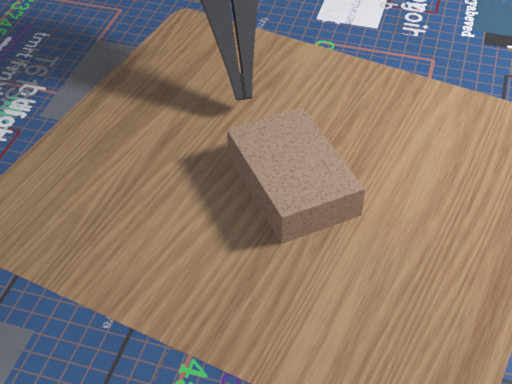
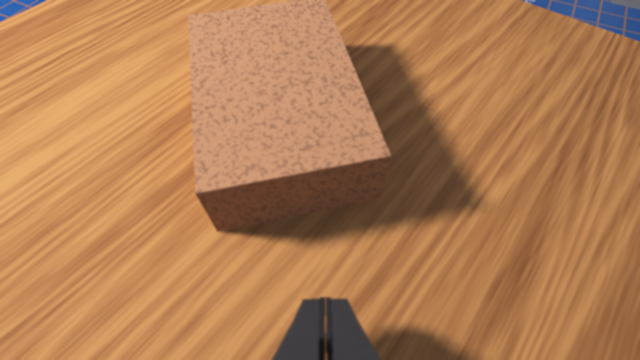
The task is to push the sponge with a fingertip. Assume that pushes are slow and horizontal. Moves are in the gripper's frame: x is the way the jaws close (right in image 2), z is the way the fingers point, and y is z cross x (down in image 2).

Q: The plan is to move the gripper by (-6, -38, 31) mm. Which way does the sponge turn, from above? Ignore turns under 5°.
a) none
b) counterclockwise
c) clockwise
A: a

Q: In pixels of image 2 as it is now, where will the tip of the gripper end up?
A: (306, 172)

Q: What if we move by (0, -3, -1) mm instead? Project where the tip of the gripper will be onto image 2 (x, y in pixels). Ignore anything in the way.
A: (325, 310)
